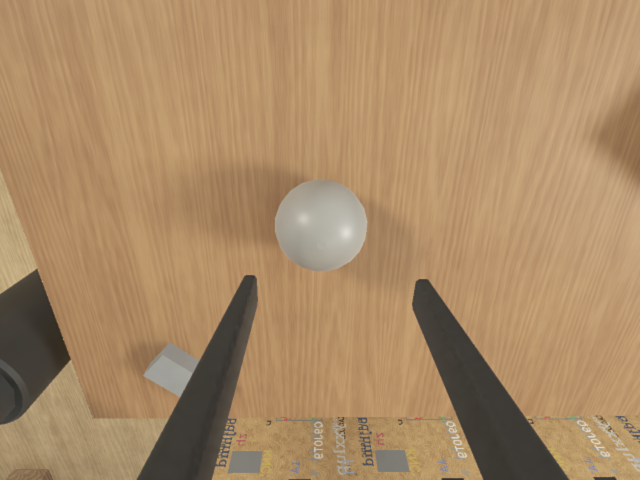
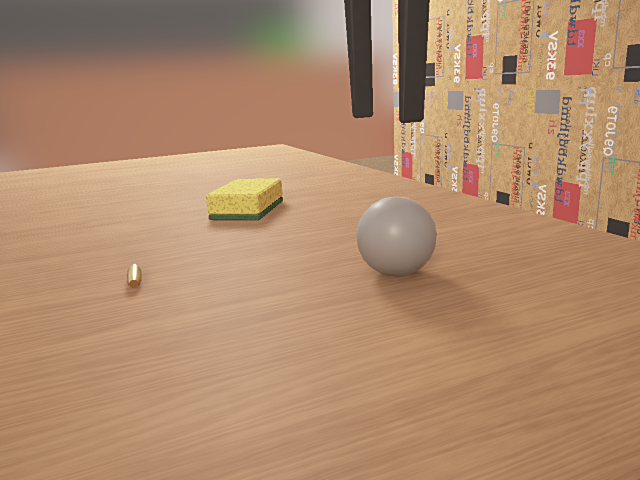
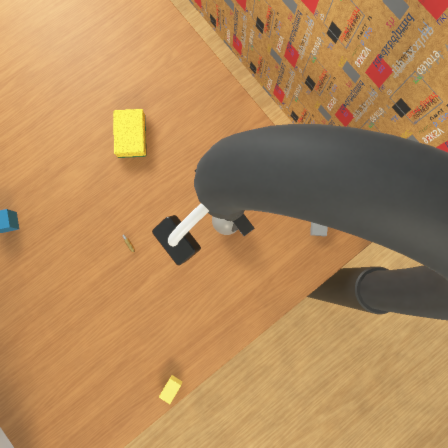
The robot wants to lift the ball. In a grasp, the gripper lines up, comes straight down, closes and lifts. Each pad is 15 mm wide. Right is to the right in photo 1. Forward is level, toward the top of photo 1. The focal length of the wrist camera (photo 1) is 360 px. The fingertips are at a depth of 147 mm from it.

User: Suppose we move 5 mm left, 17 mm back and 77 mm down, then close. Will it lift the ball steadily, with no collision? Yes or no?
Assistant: Yes
